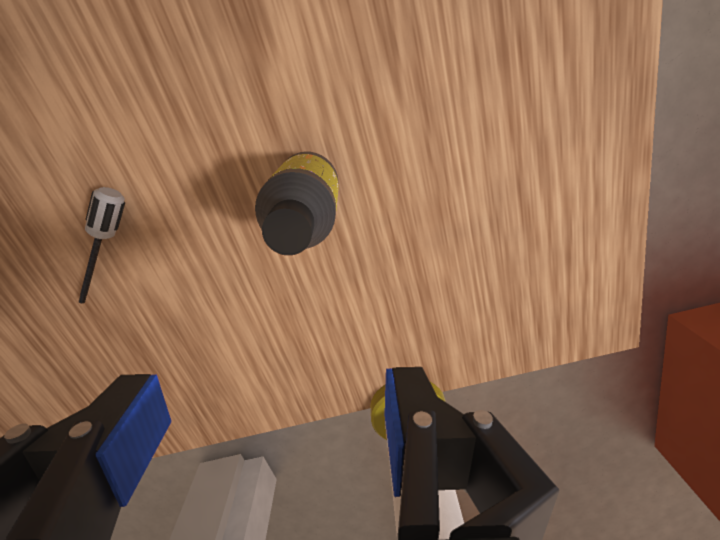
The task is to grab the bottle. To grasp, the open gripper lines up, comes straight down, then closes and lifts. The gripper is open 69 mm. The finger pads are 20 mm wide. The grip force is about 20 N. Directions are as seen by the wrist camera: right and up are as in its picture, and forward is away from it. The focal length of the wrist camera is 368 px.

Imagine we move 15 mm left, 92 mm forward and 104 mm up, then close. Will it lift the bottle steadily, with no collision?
No

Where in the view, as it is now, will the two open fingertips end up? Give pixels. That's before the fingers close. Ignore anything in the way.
(225, 156) and (347, 154)

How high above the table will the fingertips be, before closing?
109 mm

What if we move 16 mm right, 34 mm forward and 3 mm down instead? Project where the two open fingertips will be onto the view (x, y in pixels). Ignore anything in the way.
(249, 376) and (419, 372)

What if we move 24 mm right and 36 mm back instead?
(188, 457) and (507, 446)

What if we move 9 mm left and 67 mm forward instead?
(219, 350) and (358, 347)

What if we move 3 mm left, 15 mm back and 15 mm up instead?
(126, 362) and (378, 355)
